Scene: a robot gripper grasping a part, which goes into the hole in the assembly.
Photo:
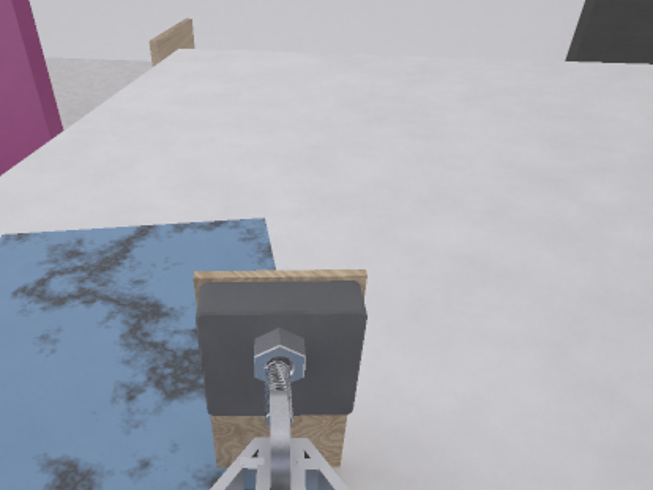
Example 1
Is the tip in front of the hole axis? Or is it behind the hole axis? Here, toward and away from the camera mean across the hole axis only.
in front
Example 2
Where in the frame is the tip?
(277, 370)
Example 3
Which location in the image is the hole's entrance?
(279, 367)
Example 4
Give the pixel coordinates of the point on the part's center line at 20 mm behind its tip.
(278, 419)
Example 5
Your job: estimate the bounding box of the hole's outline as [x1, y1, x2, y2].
[266, 358, 292, 377]
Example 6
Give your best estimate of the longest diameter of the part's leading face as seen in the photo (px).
25 px
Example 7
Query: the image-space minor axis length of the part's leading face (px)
18 px
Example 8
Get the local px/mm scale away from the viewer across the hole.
2.3
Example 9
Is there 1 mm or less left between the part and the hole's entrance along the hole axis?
no
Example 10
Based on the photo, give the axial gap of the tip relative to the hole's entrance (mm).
6 mm
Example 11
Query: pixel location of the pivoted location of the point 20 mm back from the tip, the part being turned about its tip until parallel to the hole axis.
(278, 419)
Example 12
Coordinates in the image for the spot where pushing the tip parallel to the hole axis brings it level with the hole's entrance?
(277, 357)
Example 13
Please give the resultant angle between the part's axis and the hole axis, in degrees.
0.0°
